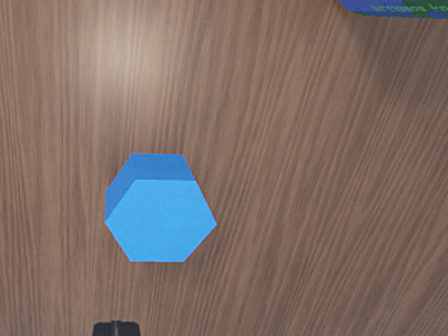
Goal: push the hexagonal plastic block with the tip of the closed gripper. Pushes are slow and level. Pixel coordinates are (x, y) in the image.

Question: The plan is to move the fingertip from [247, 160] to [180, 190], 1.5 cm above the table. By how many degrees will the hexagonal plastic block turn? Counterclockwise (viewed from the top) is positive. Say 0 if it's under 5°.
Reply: 0
